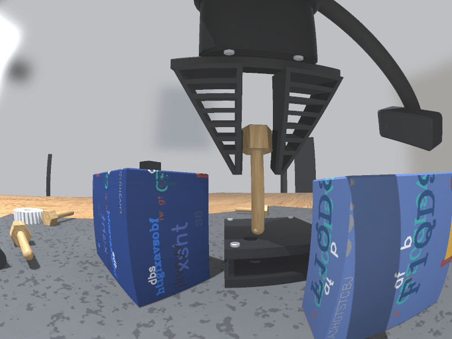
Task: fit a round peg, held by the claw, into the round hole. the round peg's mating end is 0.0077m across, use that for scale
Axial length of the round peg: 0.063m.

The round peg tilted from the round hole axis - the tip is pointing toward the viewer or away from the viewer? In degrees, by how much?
4° toward
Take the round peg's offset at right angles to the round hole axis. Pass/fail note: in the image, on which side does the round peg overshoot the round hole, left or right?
Right
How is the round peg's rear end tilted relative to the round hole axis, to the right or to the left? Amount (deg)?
1° left
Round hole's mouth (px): (250,238)
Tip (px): (257,234)
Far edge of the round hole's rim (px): (250,236)
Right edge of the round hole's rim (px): (257,238)
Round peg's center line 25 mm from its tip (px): (257,192)
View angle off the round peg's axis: 79°
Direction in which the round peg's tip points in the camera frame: [0.00, 0.99, -0.16]
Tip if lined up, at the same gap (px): (250,234)
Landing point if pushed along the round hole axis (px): (257,238)
